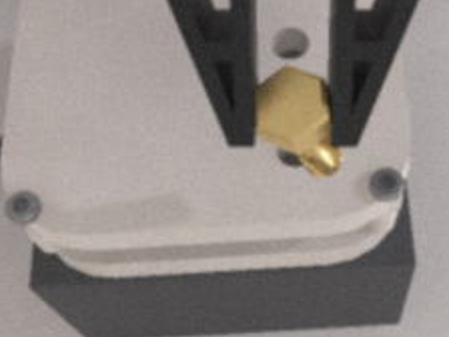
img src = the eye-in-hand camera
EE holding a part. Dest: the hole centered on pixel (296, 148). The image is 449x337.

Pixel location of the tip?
(323, 159)
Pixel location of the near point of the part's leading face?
(324, 178)
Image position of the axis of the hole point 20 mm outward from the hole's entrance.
(290, 84)
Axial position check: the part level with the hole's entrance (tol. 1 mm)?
No
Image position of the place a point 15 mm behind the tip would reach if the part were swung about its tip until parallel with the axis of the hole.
(322, 107)
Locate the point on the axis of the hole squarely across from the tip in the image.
(292, 106)
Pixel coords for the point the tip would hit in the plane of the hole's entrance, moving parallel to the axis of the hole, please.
(324, 198)
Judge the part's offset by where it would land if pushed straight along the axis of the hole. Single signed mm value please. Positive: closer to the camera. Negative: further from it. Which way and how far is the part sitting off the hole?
10.0
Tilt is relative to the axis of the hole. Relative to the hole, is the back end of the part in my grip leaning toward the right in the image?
No
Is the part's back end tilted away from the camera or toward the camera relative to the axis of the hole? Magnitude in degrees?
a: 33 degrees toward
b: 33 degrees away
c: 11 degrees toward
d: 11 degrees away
c
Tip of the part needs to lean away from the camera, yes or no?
No
